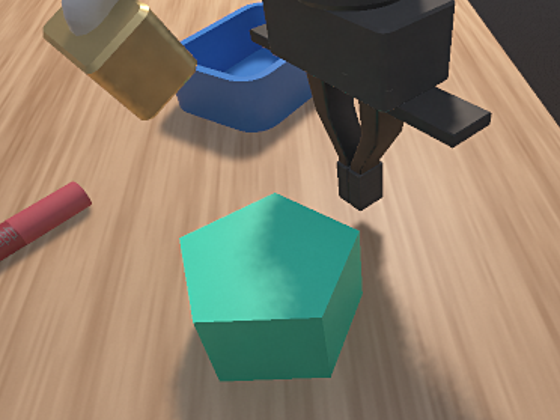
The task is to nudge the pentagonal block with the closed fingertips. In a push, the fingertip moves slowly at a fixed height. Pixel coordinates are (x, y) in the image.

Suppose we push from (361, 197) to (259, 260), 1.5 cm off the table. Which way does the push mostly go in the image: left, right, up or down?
left

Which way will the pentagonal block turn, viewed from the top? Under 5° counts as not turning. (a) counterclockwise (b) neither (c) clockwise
a
